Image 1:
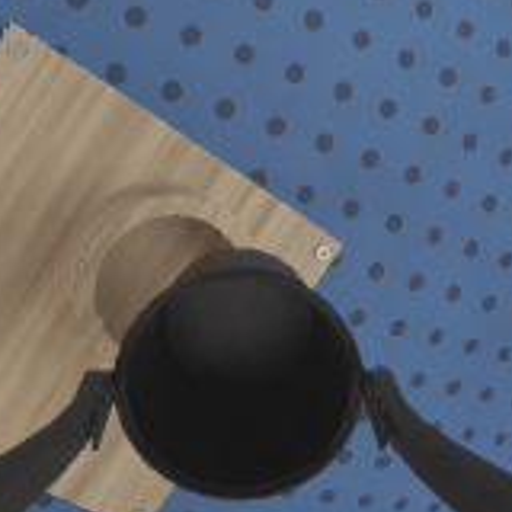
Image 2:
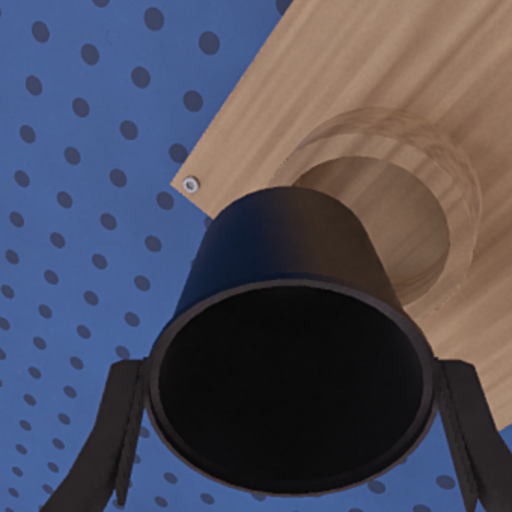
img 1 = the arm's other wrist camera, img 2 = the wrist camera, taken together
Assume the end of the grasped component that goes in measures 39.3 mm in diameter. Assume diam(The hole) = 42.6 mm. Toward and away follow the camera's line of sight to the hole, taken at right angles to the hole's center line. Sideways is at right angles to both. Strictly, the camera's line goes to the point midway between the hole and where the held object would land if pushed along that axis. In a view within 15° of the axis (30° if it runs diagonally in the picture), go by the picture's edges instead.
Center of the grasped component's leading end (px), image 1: (238, 321)
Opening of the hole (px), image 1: (170, 290)
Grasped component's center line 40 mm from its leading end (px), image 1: (238, 382)
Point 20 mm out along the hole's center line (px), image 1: (190, 316)
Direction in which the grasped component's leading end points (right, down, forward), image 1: [0.00, -0.29, 0.96]
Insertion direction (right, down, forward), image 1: [-0.32, -0.34, 0.89]
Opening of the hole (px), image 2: (359, 238)
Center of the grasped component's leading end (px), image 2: (284, 264)
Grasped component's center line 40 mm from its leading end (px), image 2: (287, 382)
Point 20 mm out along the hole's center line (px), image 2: (339, 277)
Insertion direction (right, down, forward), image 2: [0.40, -0.50, 0.77]
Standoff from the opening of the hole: 21.8 mm
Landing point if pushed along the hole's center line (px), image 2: (310, 223)
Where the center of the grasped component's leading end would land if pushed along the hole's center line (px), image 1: (213, 293)

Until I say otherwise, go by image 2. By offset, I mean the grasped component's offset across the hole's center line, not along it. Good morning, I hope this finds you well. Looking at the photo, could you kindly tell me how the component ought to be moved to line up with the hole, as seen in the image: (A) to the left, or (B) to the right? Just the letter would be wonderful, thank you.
B

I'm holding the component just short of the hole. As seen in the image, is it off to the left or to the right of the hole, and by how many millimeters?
To the left, 12.2 mm

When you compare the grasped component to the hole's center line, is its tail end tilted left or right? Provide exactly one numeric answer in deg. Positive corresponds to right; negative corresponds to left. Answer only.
18.4

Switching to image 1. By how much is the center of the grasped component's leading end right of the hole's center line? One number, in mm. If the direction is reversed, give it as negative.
12.3
